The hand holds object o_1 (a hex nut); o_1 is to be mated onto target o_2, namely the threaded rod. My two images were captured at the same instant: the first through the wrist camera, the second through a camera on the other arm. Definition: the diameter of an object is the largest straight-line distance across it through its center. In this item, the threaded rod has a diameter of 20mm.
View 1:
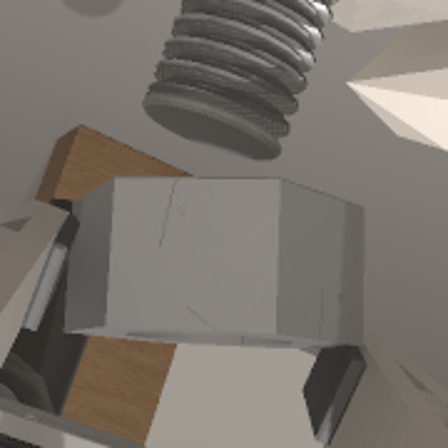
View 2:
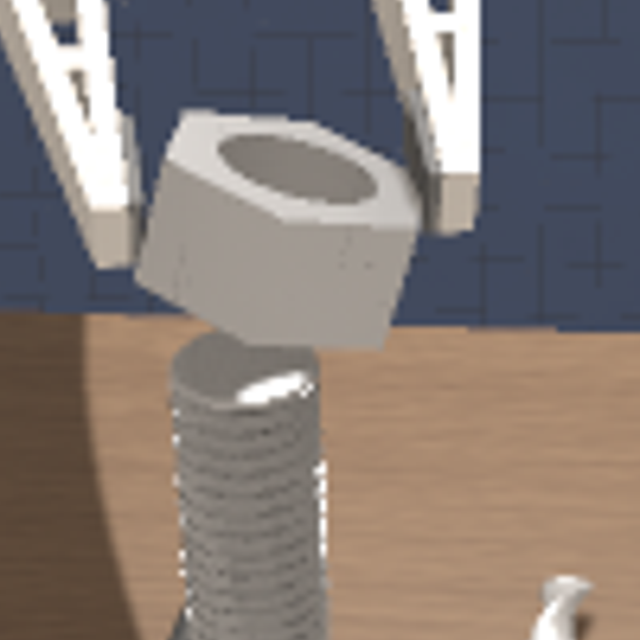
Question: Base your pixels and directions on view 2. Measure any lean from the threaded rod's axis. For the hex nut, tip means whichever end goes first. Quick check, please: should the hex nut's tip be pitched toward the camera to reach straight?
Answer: No
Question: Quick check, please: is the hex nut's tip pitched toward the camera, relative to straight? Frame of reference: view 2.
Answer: Yes
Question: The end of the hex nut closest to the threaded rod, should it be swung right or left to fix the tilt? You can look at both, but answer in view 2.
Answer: It should be swung right.
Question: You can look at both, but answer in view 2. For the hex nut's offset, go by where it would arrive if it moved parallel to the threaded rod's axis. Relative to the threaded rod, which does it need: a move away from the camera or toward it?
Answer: toward
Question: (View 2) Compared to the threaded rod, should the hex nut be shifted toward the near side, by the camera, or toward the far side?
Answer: Toward the near side, 3.3 mm.
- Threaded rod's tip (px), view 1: [209, 133]
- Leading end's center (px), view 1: [214, 203]
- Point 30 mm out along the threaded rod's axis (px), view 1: [126, 350]
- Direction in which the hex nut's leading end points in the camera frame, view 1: [0.06, -0.98, 0.19]
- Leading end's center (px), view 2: [264, 288]
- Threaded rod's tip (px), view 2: [243, 362]
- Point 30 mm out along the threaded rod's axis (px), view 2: [231, 153]
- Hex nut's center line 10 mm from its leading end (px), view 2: [284, 218]
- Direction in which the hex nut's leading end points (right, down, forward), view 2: [-0.25, 0.89, 0.38]
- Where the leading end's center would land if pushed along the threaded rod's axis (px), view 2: [267, 347]
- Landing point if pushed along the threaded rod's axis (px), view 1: [238, 139]
